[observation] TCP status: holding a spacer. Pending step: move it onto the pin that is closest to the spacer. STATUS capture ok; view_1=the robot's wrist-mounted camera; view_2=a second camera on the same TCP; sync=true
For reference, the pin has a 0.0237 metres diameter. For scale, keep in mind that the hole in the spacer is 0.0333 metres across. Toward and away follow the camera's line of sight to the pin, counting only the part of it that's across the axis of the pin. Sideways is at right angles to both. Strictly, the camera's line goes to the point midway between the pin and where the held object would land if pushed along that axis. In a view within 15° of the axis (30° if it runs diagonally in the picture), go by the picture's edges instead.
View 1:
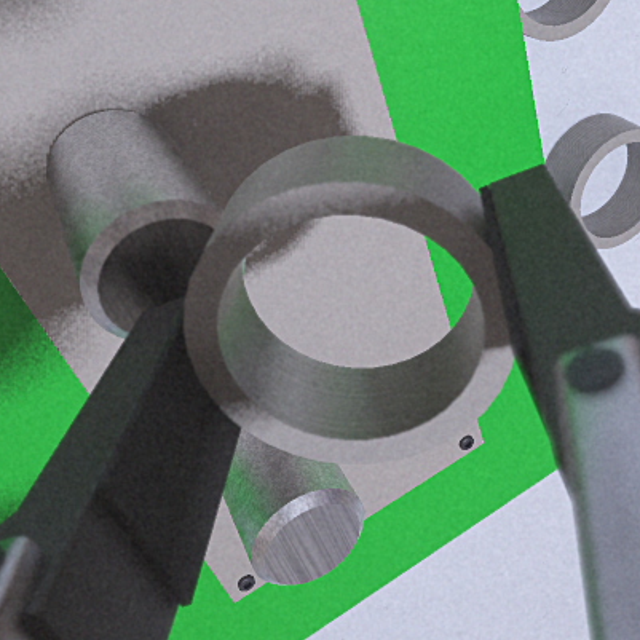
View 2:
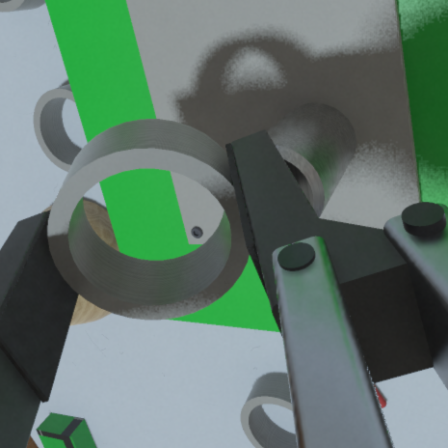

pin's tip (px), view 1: [169, 280]
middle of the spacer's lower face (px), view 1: [358, 272]
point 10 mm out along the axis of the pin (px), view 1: [187, 315]
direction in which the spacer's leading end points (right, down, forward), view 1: [0.00, -0.42, 0.91]
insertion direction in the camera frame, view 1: [-0.47, -0.41, 0.78]
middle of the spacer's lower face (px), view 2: [154, 202]
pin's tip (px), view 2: [270, 195]
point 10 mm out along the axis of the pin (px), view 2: [256, 213]
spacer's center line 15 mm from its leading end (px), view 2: [150, 238]
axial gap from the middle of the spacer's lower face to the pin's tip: 13.1 mm
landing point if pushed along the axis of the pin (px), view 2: [180, 181]
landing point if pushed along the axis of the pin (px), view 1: [323, 232]
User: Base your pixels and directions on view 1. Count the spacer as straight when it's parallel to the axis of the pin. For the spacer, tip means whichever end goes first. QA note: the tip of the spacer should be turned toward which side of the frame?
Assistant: Left
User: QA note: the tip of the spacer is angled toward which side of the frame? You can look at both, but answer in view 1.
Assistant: Right
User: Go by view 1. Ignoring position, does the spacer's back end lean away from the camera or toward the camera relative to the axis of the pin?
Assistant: toward
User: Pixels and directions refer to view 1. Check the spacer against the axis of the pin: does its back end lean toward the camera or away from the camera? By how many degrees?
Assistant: toward, 15 degrees
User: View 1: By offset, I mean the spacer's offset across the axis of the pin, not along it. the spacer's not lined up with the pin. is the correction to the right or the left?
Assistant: to the left
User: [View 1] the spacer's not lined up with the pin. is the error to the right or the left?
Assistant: to the right
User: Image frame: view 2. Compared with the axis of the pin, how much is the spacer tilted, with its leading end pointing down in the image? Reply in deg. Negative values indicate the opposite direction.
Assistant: -23
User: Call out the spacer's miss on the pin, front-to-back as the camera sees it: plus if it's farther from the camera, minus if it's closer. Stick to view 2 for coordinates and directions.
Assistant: +16.3 mm
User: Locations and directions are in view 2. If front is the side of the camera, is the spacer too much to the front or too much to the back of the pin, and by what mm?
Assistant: Too much to the back, 16.3 mm.
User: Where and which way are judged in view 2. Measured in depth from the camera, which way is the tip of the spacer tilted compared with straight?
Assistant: Away from the camera
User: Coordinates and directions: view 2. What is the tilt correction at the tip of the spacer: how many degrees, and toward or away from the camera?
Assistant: 16° toward the camera
